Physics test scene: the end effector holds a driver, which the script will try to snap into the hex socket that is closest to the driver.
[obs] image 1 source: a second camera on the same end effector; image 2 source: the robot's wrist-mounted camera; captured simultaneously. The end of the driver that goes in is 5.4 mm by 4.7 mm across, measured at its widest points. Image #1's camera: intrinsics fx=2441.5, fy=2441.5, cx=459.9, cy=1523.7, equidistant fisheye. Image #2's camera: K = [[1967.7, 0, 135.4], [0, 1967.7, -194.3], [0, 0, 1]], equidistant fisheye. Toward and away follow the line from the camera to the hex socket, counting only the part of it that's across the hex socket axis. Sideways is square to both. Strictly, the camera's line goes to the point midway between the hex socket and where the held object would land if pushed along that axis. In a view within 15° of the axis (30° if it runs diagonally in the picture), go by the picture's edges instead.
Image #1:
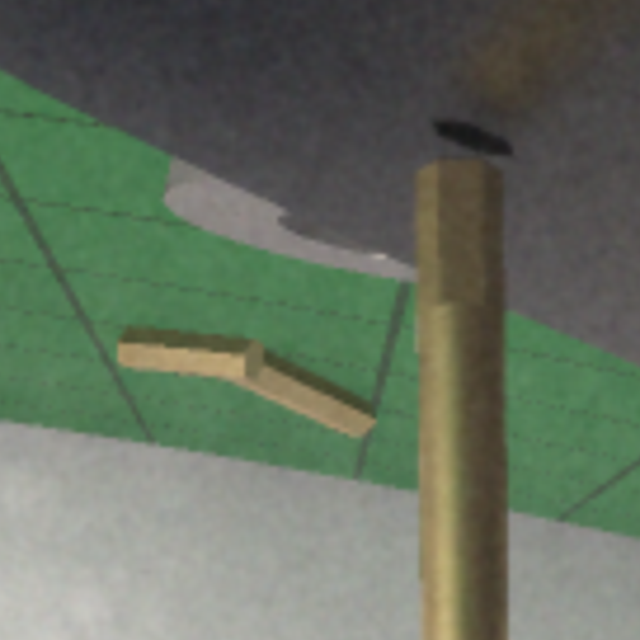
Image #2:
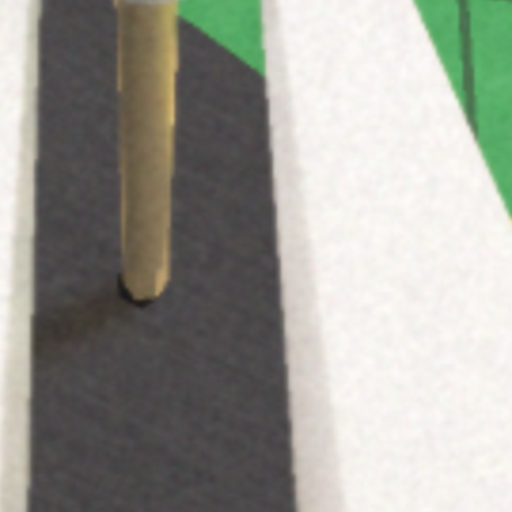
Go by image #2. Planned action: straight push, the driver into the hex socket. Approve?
Not yet. Swing the driver's rear end 14° right and 15° away from the camera, pivoting on its tip. Turn it 21° clockwise, as seen from its rear end. Then guide it straight in.
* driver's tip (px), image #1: [459, 167]
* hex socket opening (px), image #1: [472, 137]
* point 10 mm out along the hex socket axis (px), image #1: [418, 276]
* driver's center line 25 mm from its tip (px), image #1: [463, 545]
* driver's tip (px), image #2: [145, 281]
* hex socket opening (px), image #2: [138, 286]
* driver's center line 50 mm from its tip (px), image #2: [146, 105]
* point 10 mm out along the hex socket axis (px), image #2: [167, 255]
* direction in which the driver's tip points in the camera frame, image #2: [0.00, 0.56, 0.83]
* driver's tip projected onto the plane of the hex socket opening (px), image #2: [138, 288]
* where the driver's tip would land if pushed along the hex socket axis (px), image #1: [471, 136]
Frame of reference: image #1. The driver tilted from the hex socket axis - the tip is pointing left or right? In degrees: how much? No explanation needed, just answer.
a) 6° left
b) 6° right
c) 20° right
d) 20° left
d
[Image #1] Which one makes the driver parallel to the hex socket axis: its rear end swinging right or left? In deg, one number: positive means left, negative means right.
+20
